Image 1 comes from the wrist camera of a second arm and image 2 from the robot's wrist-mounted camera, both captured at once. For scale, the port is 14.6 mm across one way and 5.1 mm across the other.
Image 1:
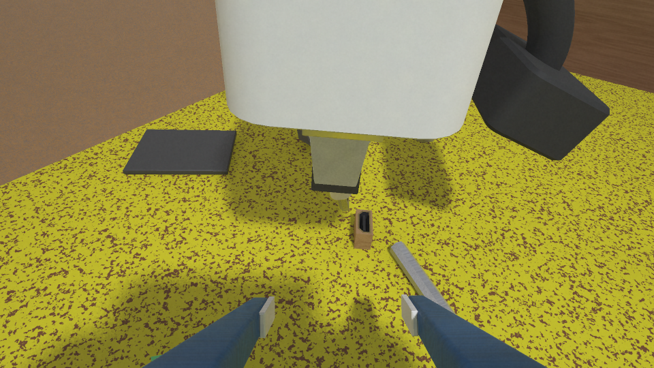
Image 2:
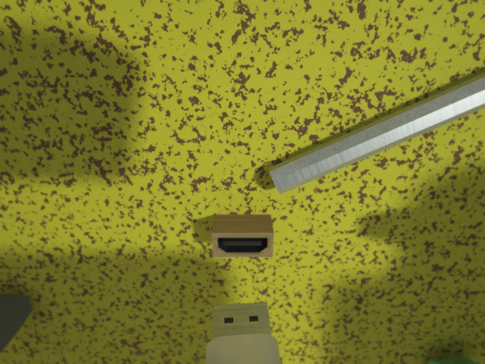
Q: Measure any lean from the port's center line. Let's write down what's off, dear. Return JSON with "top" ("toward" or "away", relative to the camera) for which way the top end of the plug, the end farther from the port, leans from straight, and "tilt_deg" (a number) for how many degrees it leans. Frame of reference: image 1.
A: {"top": "toward", "tilt_deg": 5}

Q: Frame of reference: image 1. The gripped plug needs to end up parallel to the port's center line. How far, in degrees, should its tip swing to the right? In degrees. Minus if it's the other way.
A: -14

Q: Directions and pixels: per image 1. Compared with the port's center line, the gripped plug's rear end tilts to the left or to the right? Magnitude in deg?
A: 14° left
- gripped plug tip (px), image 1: (344, 201)
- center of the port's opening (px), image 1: (364, 221)
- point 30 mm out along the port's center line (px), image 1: (372, 175)
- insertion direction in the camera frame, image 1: [-0.06, 0.78, 0.62]
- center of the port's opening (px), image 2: (242, 245)
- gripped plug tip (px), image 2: (240, 307)
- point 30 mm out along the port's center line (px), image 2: (239, 338)
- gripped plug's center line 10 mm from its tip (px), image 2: (242, 348)
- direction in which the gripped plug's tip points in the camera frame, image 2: [-0.07, -0.59, 0.80]
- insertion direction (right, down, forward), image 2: [0.00, -0.37, 0.93]
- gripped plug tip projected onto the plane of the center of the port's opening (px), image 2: (241, 275)
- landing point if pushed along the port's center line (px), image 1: (342, 219)

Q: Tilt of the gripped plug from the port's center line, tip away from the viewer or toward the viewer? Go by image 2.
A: toward

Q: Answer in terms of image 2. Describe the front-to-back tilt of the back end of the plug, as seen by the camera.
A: Leaning away from the camera
